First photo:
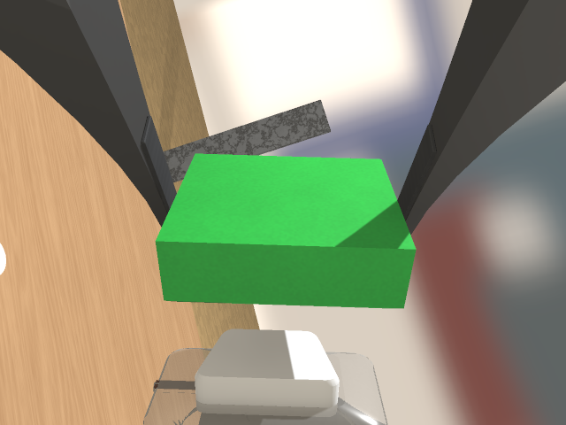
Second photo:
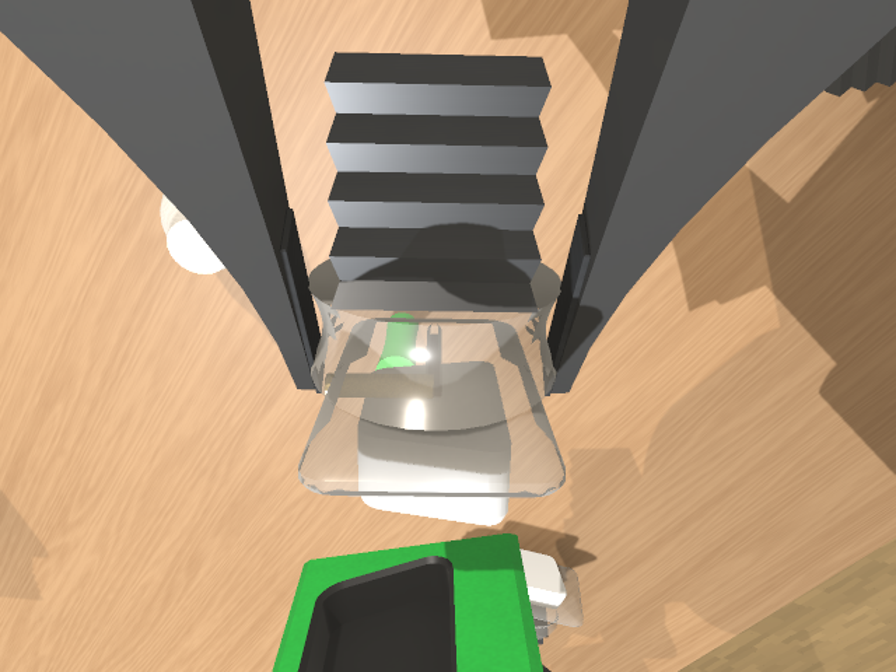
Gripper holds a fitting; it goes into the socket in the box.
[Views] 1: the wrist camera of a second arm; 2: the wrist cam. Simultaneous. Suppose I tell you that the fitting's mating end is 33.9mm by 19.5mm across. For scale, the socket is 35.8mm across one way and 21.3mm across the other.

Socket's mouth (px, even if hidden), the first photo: (288, 244)
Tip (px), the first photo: (268, 352)
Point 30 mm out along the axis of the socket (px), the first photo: (285, 334)
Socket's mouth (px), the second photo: (379, 634)
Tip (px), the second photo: (432, 465)
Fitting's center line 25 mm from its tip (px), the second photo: (434, 300)
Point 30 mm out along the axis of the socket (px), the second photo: (343, 455)
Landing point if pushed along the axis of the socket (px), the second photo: (456, 606)
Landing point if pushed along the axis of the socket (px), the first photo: (269, 274)

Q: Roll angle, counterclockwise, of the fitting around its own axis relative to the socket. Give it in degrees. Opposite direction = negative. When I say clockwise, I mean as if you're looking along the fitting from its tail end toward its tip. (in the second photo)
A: 0

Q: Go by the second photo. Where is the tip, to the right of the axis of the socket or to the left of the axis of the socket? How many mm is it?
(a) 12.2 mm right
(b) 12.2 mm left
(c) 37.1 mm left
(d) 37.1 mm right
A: a

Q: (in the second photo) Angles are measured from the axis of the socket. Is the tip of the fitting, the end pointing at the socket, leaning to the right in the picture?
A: No

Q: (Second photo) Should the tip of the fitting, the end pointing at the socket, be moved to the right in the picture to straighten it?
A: Yes

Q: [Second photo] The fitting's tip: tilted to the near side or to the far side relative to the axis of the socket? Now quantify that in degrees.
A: Far side, 2 deg

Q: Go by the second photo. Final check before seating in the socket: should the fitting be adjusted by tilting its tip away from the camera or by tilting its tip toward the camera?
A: It should be adjusted by tilting its tip 2° toward the camera.

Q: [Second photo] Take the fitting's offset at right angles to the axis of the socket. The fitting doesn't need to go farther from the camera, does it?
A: No, it doesn't.

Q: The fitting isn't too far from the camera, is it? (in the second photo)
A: Yes, it is.
